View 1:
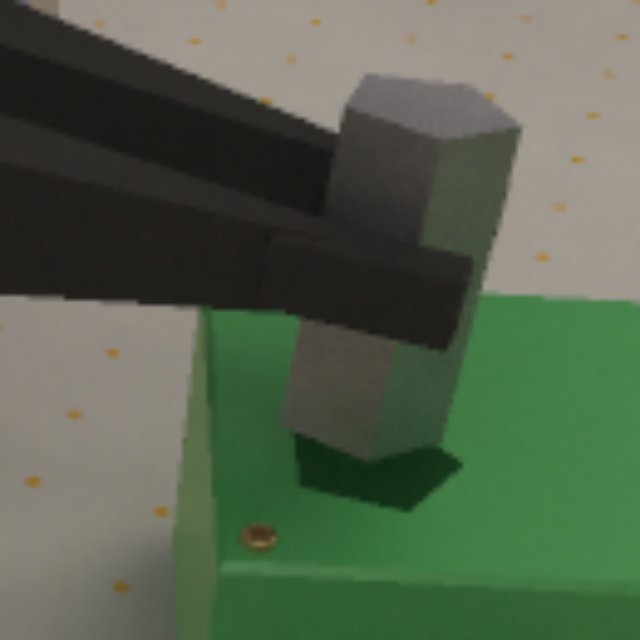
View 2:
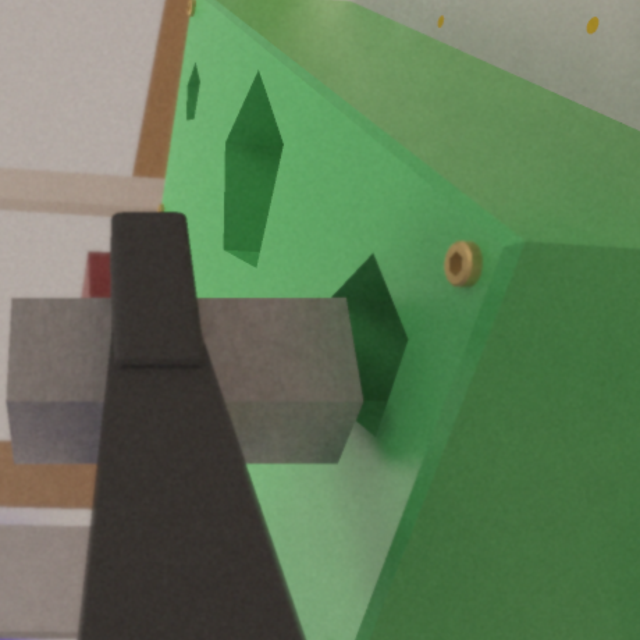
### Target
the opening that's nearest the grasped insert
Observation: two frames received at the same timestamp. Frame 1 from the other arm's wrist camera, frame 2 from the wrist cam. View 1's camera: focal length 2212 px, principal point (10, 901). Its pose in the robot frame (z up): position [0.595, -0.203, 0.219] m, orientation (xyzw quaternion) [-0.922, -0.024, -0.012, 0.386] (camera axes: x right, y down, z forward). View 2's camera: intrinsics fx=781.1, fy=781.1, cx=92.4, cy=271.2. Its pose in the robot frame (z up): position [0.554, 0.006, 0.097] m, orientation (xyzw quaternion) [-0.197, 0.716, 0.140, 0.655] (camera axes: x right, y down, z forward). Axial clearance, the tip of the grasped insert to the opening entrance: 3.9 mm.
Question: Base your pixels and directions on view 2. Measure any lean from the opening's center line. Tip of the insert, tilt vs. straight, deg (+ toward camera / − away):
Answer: 6°

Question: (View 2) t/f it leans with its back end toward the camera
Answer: false

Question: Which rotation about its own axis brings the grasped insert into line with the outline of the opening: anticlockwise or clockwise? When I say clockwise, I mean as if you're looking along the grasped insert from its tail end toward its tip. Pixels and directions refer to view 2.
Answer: anticlockwise
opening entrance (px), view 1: (371, 459)
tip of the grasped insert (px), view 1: (357, 420)
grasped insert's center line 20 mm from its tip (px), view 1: (388, 284)
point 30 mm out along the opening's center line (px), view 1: (407, 263)
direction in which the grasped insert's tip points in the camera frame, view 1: [-0.11, 0.77, 0.63]
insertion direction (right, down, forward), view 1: [-0.04, 0.71, 0.70]
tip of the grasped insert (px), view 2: (333, 374)
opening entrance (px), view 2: (360, 344)
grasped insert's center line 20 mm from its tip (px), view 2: (188, 374)
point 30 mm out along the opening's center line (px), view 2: (148, 334)
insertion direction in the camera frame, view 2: [0.99, 0.06, 0.10]
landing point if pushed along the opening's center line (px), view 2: (360, 375)
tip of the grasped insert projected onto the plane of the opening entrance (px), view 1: (353, 444)
